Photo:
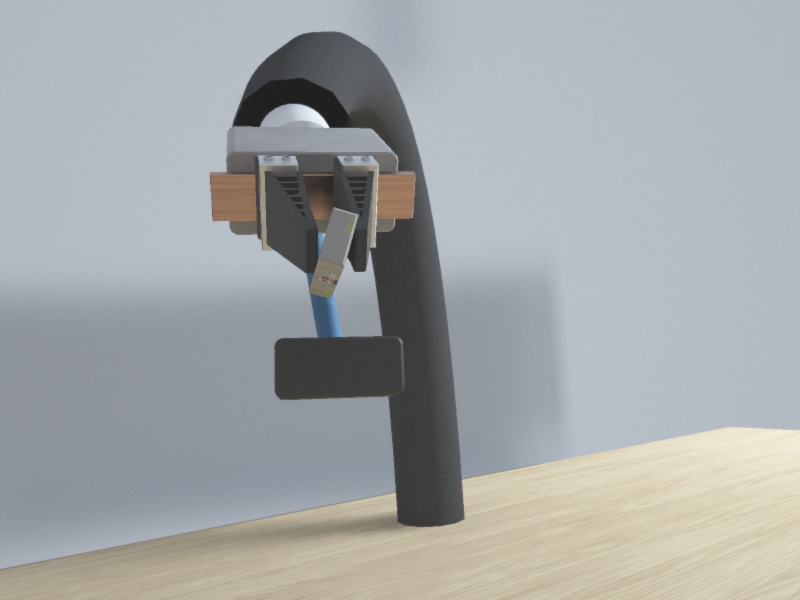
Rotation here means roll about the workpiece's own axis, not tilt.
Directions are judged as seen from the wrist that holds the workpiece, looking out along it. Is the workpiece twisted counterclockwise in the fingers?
yes
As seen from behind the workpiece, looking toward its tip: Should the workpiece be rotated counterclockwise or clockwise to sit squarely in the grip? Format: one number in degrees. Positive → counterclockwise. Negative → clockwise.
-19
